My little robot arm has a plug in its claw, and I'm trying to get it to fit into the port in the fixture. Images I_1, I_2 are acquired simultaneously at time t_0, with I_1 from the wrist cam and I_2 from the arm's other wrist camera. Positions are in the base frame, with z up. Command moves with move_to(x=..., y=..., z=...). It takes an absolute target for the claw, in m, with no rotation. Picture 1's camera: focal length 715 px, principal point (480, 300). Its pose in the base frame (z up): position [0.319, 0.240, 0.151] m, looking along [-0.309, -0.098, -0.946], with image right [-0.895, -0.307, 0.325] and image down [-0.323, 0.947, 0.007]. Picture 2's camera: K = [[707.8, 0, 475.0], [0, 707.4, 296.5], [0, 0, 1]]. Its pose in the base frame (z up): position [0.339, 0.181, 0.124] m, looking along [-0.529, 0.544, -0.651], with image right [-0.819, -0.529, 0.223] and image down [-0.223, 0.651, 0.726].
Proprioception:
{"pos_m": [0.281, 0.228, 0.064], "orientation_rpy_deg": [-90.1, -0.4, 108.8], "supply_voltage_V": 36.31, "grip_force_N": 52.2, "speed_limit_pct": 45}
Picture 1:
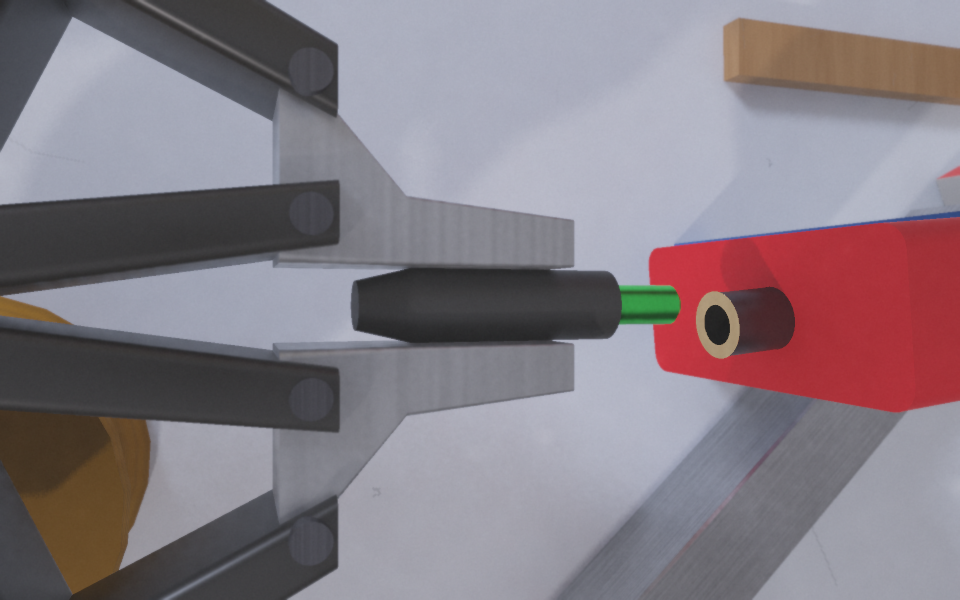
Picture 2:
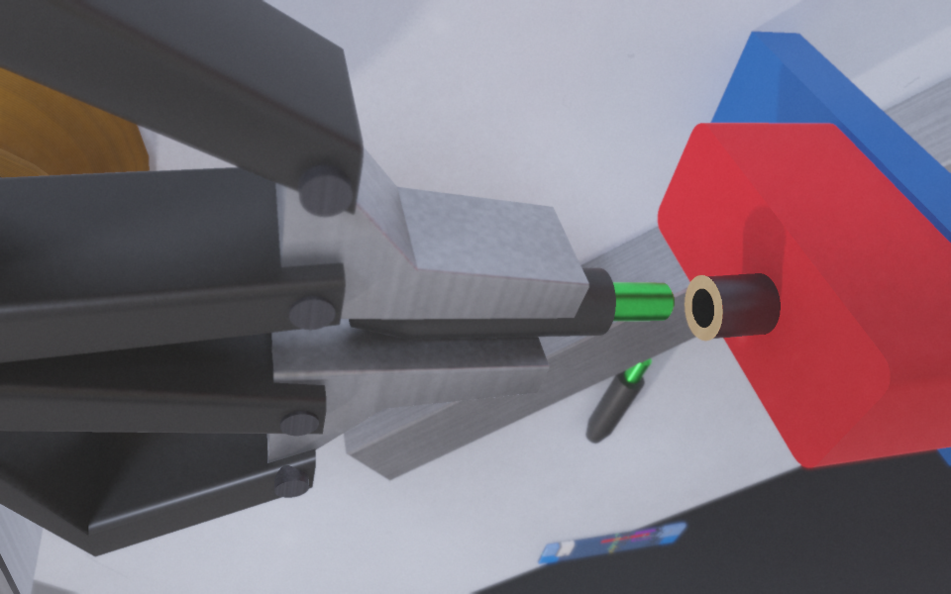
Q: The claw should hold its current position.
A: move_to(x=0.281, y=0.228, z=0.064)
